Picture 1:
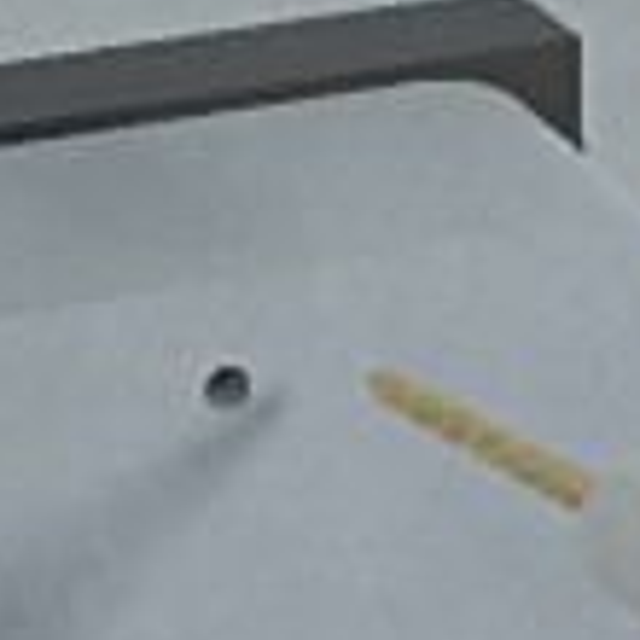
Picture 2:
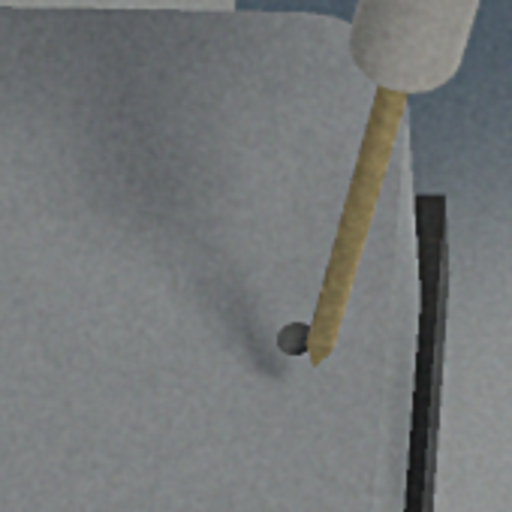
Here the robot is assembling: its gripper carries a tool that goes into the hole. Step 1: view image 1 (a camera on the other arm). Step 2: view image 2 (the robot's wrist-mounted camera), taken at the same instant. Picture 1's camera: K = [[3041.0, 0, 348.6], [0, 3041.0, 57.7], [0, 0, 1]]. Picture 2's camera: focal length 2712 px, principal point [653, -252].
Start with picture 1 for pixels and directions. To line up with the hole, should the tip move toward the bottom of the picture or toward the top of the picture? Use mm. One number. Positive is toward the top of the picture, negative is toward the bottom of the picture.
-3.0

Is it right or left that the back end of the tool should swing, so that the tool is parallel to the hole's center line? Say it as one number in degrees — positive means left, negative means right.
0

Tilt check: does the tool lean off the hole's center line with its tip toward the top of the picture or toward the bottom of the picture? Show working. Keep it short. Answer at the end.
Tip at [369, 375]
30 mm back along its center line: [556, 478]
If it were straight, that would be at [554, 595]
The difference has a component of 110.4 px toward the top of the picture
At about 17.26 px/mm, that's 110.4 / 17.26 = 6.4 mm
Its back end leans asin(6.4 / 30) = 12° that way, so its tip points toward the bottom of the picture
So: Down

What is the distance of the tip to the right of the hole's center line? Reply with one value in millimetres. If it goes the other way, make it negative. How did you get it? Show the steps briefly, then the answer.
Tip at [369, 375], hole at [227, 388]
Gap along the axis ≈ 7.4 mm
Pushed straight in, it lands at [331, 331]
Its miss has a component of 105.5 px right
Scale that way ≈ 15.17 px/mm
Offset = 105.5 / 15.17 = 7.0 mm
So: 7.0

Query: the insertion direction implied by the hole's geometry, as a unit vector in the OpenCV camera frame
[-0.32, -0.29, 0.90]

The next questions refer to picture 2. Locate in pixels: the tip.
[314, 365]

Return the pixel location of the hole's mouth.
[296, 338]

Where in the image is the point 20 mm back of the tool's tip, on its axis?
[354, 223]

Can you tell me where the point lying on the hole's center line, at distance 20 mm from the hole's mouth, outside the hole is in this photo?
[277, 193]

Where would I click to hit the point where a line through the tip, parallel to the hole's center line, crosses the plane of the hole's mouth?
[320, 416]
